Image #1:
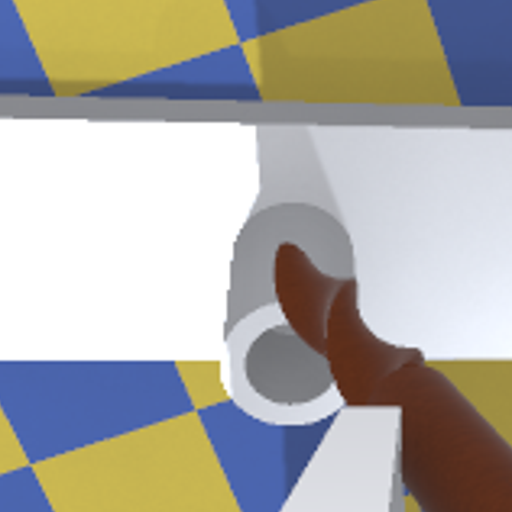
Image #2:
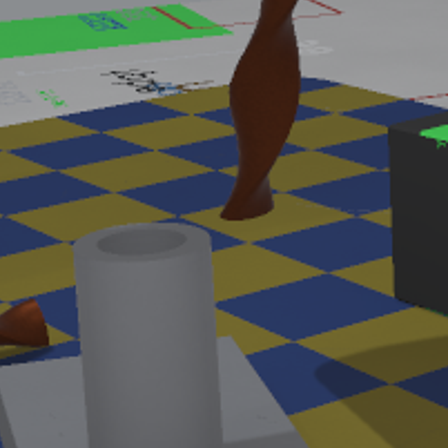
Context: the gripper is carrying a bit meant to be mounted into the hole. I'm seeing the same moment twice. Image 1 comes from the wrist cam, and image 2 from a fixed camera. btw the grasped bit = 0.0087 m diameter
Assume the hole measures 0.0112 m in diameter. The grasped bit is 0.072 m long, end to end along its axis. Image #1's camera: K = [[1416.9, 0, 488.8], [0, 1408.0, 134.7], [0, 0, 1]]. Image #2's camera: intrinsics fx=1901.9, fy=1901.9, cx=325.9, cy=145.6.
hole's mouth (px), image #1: (291, 364)
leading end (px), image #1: (298, 273)
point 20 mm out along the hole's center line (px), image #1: (291, 456)
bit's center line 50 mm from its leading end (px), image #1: (447, 454)
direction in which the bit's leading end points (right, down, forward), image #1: [-0.37, -0.22, 0.90]
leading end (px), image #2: (247, 210)
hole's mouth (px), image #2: (141, 241)
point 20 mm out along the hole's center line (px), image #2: (130, 83)
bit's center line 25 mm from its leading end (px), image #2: (274, 26)
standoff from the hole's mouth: 3 mm
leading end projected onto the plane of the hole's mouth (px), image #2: (248, 230)
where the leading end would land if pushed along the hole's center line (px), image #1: (298, 263)
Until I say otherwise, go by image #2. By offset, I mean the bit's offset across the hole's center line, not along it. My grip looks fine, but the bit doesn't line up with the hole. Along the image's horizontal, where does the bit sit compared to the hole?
To the right of it.
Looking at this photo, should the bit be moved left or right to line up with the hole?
It should be moved left.
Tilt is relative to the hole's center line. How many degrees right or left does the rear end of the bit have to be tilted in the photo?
10° left.
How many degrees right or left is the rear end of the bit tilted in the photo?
10° right.
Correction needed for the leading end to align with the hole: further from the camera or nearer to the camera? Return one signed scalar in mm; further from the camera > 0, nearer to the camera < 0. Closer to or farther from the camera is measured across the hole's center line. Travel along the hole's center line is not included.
-2
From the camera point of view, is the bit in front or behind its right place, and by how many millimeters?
Behind, 2 mm
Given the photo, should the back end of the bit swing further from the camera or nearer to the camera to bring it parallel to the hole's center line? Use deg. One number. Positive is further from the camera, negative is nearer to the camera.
13
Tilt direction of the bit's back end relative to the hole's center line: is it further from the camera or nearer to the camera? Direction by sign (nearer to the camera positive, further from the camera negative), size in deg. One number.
13
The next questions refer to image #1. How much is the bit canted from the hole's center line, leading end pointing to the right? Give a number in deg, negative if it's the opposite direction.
-14
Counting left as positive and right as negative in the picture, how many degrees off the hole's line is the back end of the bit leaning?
-14°
